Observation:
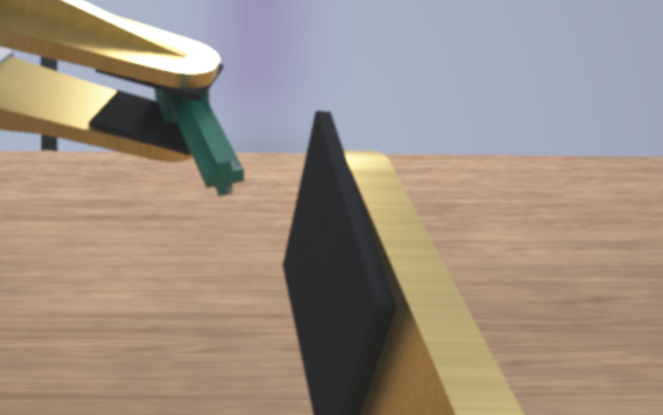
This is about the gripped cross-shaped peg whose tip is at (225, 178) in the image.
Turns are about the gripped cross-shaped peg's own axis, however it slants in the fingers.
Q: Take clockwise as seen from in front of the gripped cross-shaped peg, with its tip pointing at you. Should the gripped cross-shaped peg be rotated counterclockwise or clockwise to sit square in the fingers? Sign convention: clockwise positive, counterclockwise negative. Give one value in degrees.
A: 14
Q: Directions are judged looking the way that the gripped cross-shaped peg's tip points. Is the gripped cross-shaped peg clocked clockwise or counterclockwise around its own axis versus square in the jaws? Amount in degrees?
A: 14° clockwise
